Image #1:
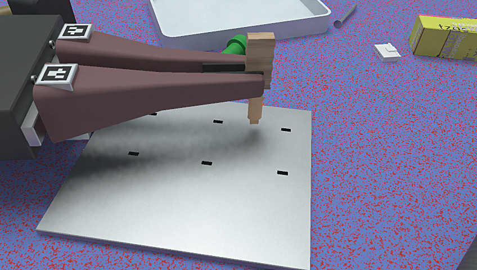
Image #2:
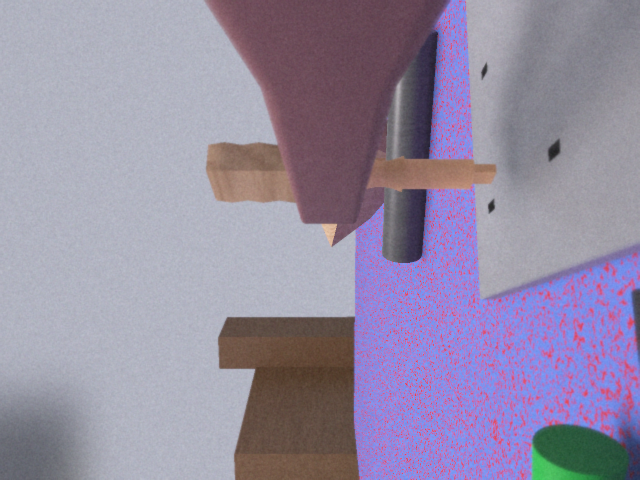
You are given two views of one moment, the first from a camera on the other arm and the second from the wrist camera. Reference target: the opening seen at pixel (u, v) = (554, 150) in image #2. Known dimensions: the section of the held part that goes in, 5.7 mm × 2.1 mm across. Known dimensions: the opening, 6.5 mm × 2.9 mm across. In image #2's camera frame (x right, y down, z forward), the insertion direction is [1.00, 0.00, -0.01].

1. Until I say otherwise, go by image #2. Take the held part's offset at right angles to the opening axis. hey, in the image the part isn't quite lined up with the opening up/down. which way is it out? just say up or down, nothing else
down
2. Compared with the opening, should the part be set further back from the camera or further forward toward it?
Further forward
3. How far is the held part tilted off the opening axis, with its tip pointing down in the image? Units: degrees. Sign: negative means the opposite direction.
0.4
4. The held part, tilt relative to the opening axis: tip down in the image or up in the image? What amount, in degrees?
down, 0.4 degrees
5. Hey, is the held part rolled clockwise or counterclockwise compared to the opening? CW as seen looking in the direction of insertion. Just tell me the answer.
counterclockwise
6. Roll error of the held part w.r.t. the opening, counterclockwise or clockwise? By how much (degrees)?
counterclockwise, 13.0 degrees
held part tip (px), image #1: (254, 123)
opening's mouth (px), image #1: (218, 121)
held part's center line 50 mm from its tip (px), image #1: (259, 59)
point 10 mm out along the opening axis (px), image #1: (217, 110)
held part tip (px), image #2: (493, 174)
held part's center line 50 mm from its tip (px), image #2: (276, 173)
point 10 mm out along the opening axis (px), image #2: (501, 150)
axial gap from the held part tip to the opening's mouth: 5.0 mm
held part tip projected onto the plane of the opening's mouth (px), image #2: (515, 174)
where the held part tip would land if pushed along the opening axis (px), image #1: (253, 128)
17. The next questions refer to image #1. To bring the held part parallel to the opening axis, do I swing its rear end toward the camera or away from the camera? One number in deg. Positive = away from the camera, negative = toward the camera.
0.5
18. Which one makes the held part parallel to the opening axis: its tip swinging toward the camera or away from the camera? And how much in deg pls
toward, 0.5 degrees
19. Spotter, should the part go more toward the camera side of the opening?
No
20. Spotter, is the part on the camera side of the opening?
Yes
